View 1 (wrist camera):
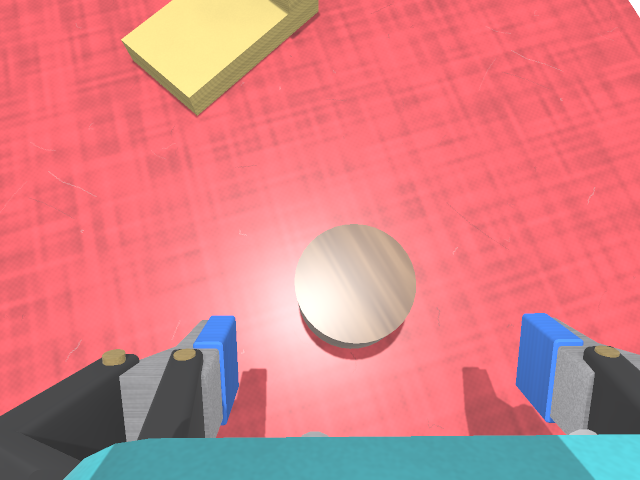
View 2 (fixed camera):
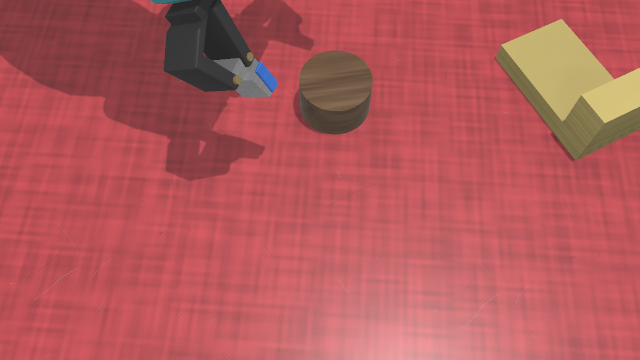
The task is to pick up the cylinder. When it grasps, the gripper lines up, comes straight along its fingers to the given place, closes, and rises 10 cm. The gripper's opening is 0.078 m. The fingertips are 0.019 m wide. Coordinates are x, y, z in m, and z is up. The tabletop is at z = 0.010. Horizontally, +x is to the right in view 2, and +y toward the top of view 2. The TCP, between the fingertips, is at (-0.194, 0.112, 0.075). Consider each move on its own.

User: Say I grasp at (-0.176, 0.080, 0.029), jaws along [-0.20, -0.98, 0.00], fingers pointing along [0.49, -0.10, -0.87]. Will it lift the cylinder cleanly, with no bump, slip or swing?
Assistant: No

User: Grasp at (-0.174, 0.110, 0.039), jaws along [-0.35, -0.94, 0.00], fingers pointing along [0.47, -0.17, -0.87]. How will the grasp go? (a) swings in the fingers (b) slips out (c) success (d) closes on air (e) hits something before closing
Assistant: b

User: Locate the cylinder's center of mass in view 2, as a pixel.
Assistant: (335, 92)

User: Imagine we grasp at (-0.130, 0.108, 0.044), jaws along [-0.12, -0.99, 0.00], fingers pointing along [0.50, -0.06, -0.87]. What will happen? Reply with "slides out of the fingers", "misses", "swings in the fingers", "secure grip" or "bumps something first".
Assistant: misses

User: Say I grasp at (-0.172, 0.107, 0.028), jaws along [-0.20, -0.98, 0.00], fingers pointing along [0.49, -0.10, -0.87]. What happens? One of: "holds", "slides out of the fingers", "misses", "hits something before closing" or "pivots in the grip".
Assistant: holds

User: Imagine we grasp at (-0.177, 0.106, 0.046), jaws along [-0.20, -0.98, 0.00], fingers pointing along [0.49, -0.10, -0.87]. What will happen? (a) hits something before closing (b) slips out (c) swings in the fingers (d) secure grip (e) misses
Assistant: e

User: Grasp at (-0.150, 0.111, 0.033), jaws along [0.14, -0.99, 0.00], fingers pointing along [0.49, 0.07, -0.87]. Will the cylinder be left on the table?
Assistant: No

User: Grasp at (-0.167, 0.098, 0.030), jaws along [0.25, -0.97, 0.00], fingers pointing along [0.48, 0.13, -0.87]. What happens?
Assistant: It's held firmly, and lifts cleanly.

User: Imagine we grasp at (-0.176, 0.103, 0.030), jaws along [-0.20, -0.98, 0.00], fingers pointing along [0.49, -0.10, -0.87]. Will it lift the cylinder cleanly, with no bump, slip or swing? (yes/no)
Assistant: yes

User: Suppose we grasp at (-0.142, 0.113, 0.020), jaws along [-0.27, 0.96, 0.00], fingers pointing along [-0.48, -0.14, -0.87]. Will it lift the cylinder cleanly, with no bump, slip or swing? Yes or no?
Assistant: No
